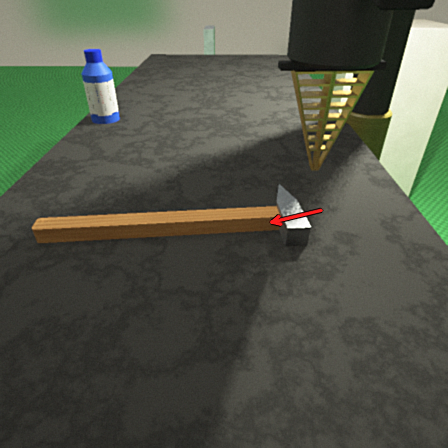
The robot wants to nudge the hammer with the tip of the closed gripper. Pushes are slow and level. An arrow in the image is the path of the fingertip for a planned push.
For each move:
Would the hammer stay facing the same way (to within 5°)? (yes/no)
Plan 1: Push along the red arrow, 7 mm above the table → yes
